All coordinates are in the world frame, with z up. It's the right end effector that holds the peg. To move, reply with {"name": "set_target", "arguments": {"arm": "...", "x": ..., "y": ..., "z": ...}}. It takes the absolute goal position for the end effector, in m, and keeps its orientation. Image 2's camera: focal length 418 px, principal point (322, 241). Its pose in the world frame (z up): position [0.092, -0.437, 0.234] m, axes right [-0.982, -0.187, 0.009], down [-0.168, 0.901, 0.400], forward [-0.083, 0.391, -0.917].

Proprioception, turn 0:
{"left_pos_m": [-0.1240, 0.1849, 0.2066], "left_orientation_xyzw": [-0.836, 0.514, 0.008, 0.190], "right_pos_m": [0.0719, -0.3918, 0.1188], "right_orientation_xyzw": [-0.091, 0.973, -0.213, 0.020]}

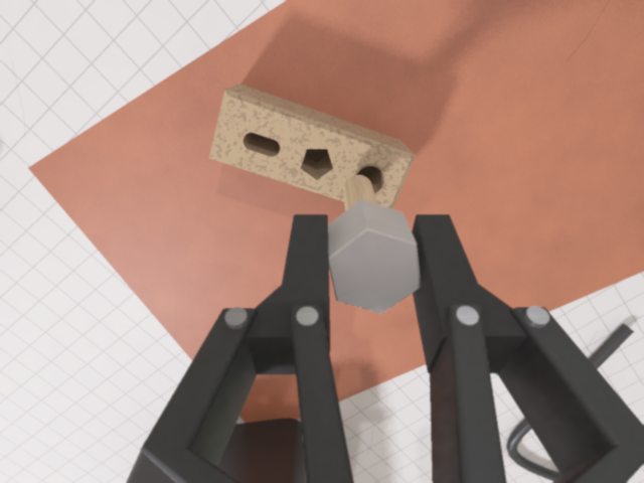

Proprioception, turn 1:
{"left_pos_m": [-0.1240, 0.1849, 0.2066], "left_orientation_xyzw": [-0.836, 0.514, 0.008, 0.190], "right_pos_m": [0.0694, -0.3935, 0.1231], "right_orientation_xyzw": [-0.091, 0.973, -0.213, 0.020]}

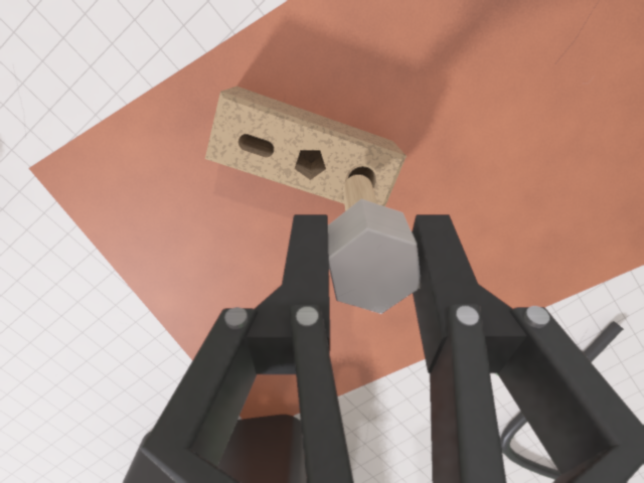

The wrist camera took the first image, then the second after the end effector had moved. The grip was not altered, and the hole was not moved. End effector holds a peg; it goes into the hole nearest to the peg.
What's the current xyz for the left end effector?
[-0.1240, 0.1849, 0.2066]
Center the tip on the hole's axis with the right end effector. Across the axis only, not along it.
{"name": "set_target", "arguments": {"arm": "right", "x": 0.0663, "y": -0.3937, "z": 0.1231}}
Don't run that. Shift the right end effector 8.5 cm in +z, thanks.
{"name": "set_target", "arguments": {"arm": "right", "x": 0.0694, "y": -0.3935, "z": 0.2081}}
